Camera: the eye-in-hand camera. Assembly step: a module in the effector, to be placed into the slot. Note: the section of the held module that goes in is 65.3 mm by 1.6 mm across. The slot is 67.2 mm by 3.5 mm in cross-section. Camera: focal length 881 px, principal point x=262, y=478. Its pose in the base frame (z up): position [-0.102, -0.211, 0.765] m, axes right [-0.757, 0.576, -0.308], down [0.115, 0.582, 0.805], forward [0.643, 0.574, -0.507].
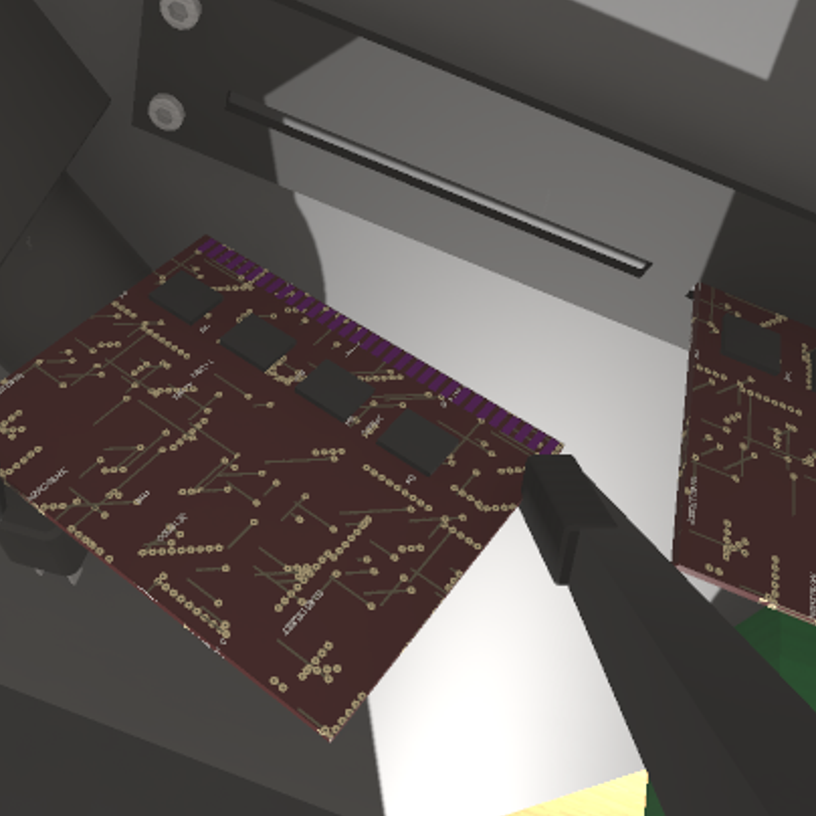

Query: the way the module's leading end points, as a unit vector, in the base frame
[-0.24, 0.28, -0.93]
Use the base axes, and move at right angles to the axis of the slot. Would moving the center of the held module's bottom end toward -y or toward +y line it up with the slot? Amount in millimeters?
-y, 8.0 mm
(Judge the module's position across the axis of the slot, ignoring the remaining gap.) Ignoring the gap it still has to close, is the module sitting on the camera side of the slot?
No
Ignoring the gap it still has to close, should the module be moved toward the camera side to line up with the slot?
Yes
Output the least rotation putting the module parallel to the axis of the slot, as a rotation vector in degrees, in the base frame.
[-17, -14, 0]
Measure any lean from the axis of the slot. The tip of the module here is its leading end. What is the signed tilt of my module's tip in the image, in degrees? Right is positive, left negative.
22°
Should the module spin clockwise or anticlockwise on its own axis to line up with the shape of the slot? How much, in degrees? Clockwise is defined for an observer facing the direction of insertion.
clockwise, 12°
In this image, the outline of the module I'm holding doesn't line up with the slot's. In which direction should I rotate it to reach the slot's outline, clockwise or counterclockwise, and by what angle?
Clockwise, 12°.
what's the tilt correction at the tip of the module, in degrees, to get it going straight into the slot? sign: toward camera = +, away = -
+3°
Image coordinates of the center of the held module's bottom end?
x=370, y=333
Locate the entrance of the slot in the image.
x=437, y=185
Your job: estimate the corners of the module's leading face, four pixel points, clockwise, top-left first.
x=212, y=236, x=557, y=439, x=554, y=446, x=212, y=244
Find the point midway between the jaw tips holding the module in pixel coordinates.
x=262, y=481
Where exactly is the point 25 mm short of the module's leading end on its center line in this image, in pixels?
x=264, y=430
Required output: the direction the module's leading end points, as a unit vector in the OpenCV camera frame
[0.63, -0.61, 0.48]
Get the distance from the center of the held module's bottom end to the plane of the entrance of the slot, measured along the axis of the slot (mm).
19.3 mm
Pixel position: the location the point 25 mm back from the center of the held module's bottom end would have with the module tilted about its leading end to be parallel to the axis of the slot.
x=324, y=466
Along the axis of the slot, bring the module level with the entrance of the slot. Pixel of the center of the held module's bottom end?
x=399, y=247
